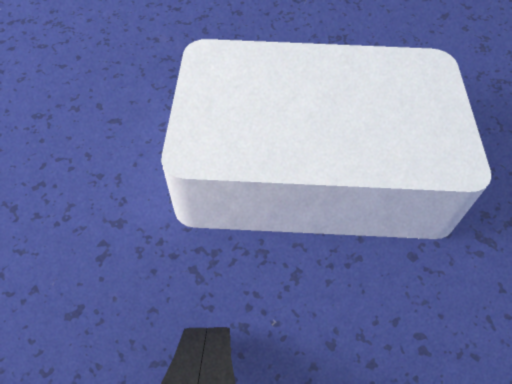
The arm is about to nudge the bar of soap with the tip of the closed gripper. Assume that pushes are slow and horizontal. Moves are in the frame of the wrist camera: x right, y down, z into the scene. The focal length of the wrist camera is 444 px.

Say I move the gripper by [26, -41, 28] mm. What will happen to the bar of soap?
It slides along with almost no turn.
